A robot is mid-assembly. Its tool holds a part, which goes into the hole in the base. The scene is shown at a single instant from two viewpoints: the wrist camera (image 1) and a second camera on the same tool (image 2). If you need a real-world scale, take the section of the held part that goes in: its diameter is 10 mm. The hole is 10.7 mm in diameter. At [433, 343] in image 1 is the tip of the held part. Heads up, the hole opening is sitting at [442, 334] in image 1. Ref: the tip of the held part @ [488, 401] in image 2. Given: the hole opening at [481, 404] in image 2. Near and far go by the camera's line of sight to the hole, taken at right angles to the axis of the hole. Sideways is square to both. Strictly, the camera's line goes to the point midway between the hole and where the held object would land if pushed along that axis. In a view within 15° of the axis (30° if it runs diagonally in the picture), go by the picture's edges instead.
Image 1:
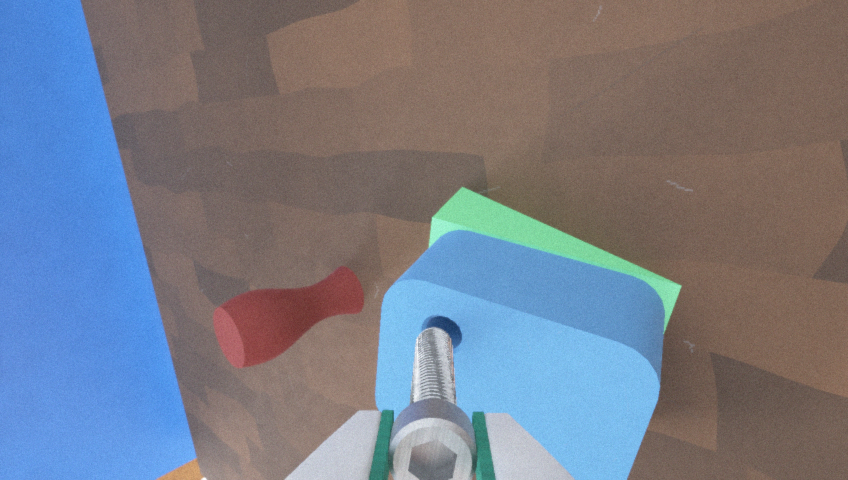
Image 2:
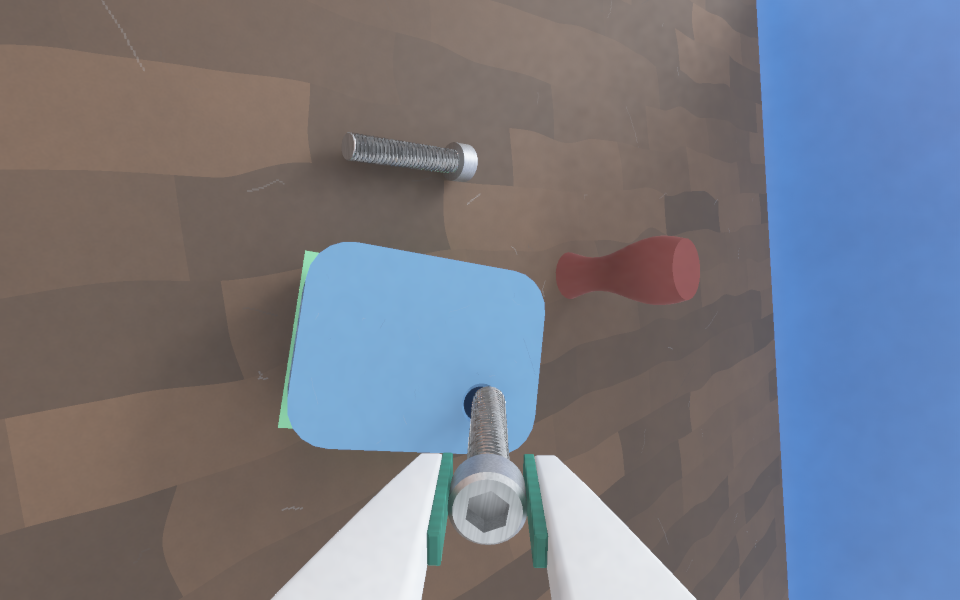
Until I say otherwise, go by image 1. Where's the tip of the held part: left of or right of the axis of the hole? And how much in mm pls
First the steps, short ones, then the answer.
Tip at [433, 343], hole at [442, 334]
Gap along the axis ≈ 3.1 mm
Pushed straight in, it lands at [438, 337]
Its miss has a component of 2.0 px left
Scale that way ≈ 3.67 px/mm
Offset = 2.0 / 3.67 = 0.5 mm
So: 0.5 mm left
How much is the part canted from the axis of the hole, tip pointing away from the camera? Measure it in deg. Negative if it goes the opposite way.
24
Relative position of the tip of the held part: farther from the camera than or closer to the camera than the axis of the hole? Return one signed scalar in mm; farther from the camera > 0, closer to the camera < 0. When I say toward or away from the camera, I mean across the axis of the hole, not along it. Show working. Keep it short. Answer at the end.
Image 1: tip at [433, 343], hole at [442, 334]
Image 2: tip at [488, 401], hole at [481, 404]
Let g be the gap along the axis, d the offset away from image 1's camera, and s the offset to the right in image 1
s ≈ -0.5 mm
In image 1 it looks 3.3 mm out along the axis: 0.64 g + 0.77 d = 3.3
In image 2 it looks -1.7 mm across the axis (down is positive): -0.99 d - 0.14 s = -1.7
Solving: g = 3.0 mm, d = 1.8 mm
So: 1.8
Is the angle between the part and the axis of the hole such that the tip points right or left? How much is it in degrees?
12° left
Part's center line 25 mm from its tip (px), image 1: [433, 384]
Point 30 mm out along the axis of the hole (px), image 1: [393, 404]
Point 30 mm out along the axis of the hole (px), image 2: [524, 419]
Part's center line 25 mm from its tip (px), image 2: [488, 438]
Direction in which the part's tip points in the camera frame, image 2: [0.02, -0.18, 0.98]
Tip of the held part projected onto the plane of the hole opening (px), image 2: [485, 399]
